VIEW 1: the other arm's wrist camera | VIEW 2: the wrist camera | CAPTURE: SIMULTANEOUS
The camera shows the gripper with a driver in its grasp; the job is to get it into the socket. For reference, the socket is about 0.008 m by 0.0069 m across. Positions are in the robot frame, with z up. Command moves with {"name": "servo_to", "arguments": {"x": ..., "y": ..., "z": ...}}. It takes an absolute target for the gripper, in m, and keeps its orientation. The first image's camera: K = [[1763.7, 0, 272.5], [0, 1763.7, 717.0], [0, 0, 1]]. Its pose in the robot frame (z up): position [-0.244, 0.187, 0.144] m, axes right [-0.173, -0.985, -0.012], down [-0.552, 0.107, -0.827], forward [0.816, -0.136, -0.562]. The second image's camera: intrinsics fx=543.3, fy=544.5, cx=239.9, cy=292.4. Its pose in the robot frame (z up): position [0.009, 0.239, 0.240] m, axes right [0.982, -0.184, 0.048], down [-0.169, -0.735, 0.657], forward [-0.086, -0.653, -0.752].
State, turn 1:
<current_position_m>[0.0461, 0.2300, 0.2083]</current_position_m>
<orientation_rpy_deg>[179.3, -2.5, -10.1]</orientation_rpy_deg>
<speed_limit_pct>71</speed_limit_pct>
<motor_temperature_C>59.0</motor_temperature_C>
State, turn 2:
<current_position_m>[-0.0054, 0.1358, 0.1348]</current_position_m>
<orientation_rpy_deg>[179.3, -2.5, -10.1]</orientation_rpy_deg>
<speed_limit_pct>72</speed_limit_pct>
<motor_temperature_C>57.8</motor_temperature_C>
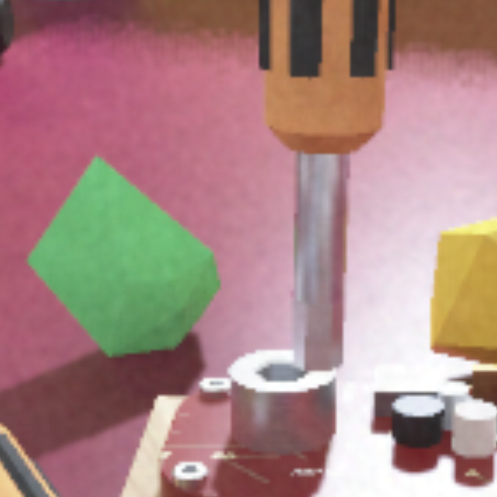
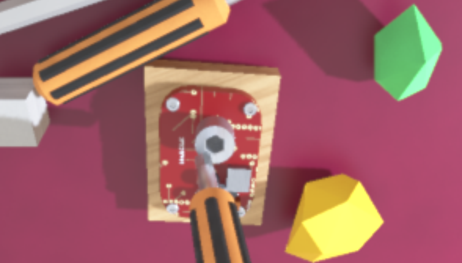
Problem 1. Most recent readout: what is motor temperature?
57.8 C
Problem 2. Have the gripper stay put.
{"name": "servo_to", "arguments": {"x": -0.0054, "y": 0.1358, "z": 0.1348}}
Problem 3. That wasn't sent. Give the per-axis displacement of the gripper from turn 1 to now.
[-0.0515, -0.0942, -0.0735]
